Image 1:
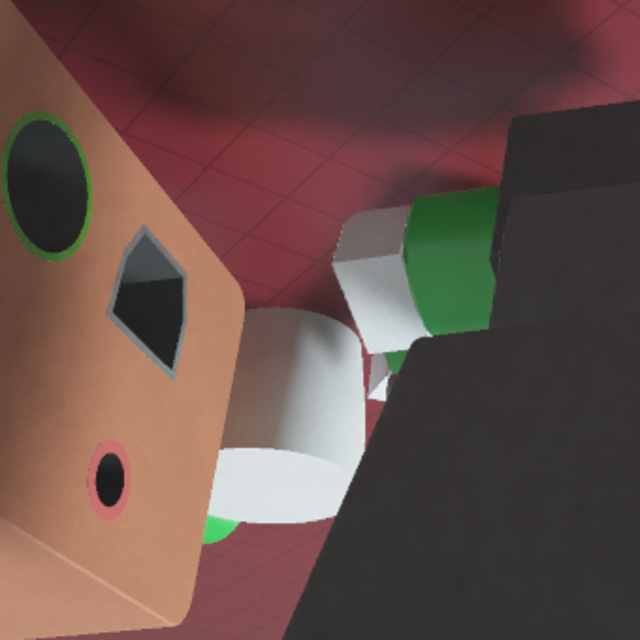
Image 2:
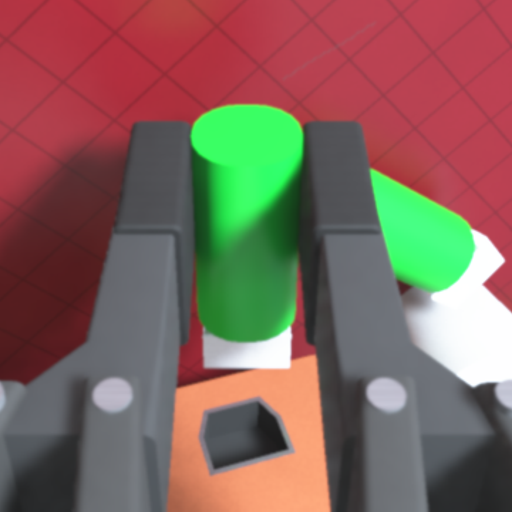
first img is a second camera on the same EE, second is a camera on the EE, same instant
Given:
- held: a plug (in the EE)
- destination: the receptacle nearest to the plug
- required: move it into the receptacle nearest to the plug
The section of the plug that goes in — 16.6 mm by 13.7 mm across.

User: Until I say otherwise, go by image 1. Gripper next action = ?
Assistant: Roll the plug 17.1 degrees counterclockwise, as seen from its back end. Move the plug 1.0 mm closer to the camera. Then slide it straight in.

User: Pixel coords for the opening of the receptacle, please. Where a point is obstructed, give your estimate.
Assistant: [153, 298]

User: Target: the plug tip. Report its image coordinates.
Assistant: [358, 276]

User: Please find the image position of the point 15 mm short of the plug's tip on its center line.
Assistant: [464, 262]

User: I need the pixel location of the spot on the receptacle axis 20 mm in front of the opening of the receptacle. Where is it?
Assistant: [291, 282]

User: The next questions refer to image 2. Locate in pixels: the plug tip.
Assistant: [246, 341]

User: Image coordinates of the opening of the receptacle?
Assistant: [242, 432]

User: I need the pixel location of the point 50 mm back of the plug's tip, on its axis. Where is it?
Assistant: [246, 139]

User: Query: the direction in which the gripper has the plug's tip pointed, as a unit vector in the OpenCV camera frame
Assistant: [0.00, 0.82, 0.57]

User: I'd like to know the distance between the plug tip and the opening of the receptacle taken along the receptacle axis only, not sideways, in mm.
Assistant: 29.1 mm

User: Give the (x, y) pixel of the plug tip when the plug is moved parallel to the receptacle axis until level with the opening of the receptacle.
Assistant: [245, 430]

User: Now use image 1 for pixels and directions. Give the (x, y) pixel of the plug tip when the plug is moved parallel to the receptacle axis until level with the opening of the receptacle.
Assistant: [157, 299]
